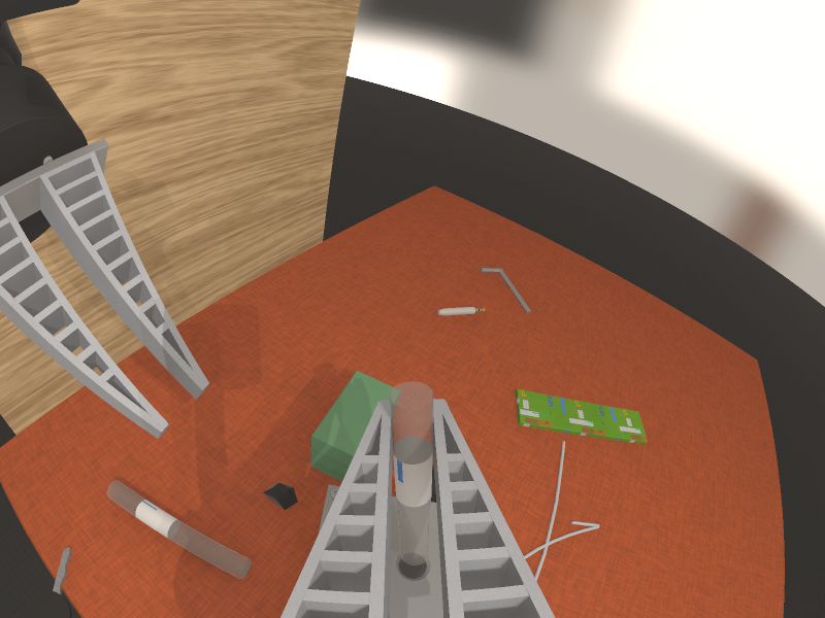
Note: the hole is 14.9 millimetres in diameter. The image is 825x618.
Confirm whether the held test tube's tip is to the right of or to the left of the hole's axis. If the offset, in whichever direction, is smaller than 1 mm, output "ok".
left
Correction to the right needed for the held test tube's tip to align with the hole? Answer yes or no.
yes
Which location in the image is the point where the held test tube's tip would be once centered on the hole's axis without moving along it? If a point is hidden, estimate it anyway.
(418, 558)
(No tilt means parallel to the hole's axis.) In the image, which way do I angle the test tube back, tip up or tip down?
Tip up
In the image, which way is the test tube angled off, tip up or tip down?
Tip down
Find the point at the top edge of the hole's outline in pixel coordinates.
(413, 551)
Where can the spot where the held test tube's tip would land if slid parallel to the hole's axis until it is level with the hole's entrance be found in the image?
(409, 560)
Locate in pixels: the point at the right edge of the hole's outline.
(427, 565)
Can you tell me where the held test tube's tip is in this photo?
(415, 554)
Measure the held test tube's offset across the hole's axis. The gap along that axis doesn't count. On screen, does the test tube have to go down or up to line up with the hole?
Down
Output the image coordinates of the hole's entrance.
(413, 564)
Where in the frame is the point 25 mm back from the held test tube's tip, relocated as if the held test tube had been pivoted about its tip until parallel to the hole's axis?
(427, 538)
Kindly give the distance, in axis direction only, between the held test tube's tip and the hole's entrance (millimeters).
12 mm
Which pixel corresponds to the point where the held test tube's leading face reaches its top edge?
(415, 543)
